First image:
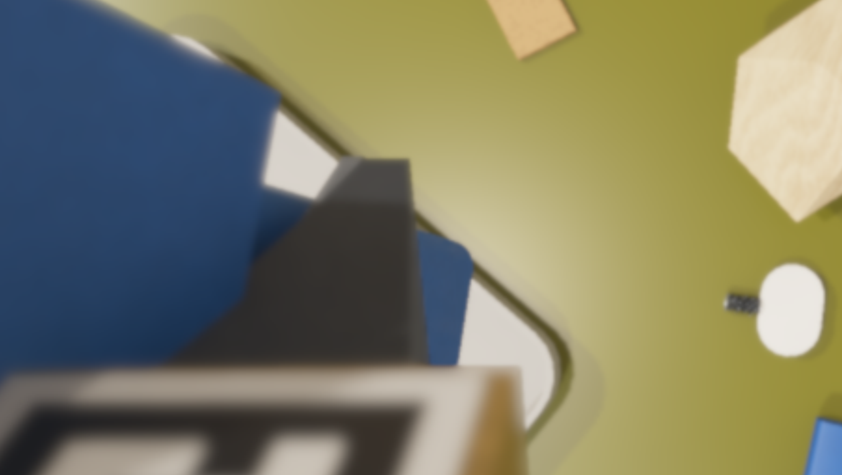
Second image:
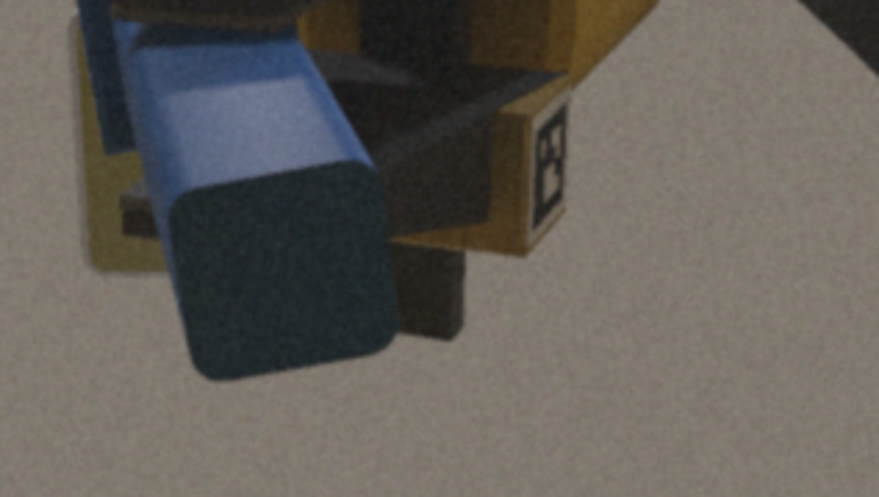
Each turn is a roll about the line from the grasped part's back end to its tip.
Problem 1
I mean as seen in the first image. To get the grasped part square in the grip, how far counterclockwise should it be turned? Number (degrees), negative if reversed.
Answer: 7

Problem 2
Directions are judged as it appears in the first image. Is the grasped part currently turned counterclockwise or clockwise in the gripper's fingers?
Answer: Clockwise

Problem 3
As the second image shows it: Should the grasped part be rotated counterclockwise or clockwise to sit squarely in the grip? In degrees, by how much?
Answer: Clockwise, 7°

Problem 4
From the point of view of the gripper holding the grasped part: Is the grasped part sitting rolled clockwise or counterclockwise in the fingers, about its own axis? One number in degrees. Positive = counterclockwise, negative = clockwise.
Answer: -7
